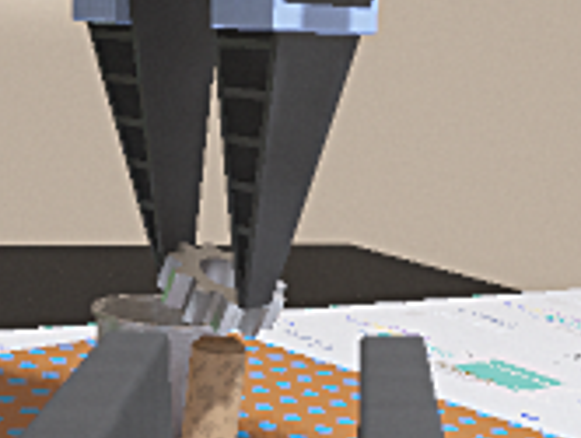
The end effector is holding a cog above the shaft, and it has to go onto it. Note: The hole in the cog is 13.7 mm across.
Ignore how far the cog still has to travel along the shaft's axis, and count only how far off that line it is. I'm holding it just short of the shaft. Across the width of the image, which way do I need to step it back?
To the right.
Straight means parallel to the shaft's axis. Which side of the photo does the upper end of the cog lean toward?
The right.
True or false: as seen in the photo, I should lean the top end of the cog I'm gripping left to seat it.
True
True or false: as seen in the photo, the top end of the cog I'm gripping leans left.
False
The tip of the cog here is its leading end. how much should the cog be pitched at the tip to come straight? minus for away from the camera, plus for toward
+15°
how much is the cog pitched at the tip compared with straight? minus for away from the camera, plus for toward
-15°
